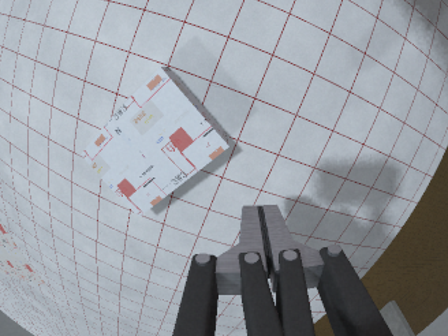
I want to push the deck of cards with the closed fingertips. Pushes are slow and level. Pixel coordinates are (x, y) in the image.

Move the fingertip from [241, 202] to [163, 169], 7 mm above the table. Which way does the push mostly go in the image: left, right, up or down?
left

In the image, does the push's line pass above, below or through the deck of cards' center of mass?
Below it

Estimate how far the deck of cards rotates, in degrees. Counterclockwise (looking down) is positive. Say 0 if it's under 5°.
-19
